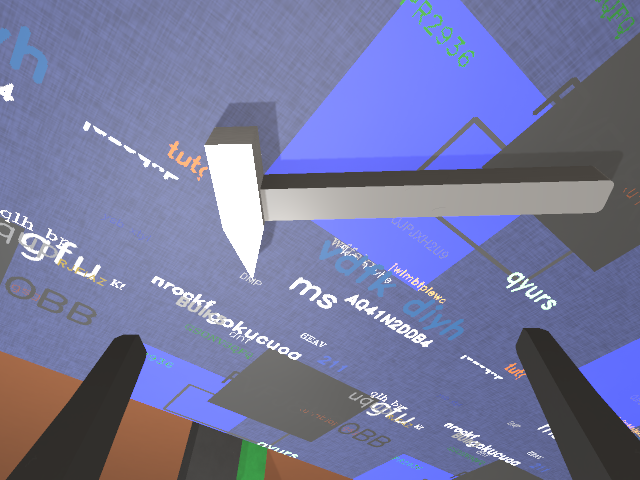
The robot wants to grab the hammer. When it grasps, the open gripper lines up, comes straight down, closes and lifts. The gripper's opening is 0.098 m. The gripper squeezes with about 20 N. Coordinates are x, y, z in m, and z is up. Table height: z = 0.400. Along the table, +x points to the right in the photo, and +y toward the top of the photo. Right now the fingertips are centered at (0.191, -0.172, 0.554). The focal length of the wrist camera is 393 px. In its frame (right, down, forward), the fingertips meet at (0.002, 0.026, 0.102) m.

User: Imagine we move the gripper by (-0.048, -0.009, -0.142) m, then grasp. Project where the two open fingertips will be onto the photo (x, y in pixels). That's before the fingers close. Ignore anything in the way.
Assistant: (153, 148) and (327, 144)

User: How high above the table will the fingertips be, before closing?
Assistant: 0.013 m

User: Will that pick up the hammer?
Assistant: Yes
